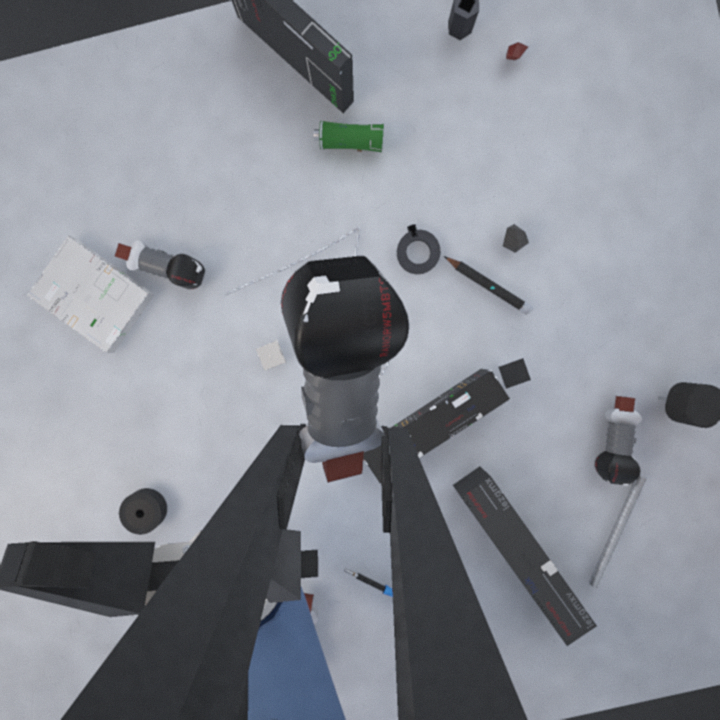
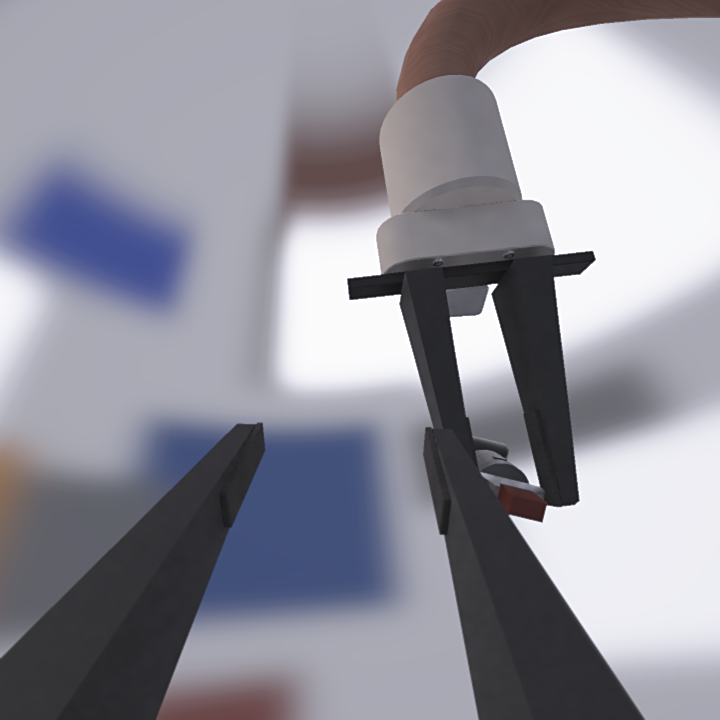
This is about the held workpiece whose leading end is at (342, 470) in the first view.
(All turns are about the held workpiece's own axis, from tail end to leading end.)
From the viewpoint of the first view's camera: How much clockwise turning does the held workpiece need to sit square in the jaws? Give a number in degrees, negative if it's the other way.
20
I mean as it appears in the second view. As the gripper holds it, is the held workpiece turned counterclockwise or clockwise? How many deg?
Clockwise, 20°
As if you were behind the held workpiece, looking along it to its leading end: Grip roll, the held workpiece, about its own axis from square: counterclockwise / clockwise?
Counterclockwise
